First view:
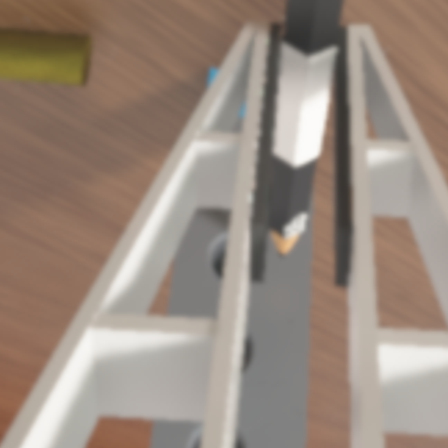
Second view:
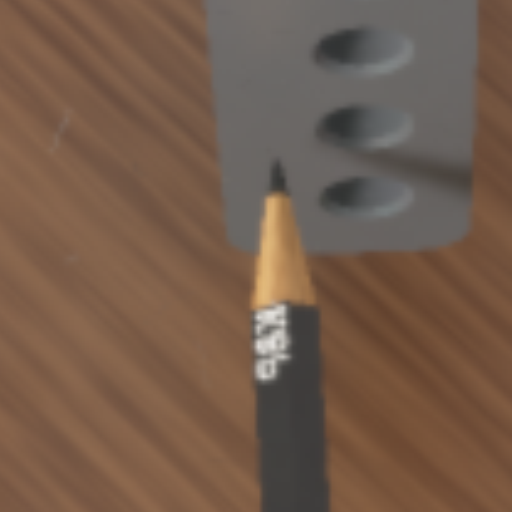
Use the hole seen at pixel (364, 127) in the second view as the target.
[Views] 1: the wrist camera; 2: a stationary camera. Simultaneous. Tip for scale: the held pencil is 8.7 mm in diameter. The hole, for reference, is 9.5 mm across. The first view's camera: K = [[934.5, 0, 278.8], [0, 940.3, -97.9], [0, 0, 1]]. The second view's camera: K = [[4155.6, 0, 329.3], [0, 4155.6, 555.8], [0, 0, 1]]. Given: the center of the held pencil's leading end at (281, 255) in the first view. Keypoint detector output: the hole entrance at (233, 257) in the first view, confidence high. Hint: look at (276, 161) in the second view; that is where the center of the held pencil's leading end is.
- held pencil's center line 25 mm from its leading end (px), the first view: (288, 205)
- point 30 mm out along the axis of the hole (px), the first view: (237, 198)
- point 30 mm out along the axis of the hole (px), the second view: (375, 369)
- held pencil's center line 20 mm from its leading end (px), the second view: (285, 322)
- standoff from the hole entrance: 3.9 mm
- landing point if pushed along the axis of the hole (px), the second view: (275, 131)
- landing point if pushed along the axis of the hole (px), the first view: (280, 261)

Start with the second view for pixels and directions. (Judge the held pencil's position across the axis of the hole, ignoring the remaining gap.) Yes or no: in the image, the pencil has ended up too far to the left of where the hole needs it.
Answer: Yes

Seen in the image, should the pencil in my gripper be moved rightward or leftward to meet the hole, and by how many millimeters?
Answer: Rightward, 10.2 mm

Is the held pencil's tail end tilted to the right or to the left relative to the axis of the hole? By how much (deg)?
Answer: 1 degree right

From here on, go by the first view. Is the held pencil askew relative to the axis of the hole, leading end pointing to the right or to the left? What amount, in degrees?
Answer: 1 degree right
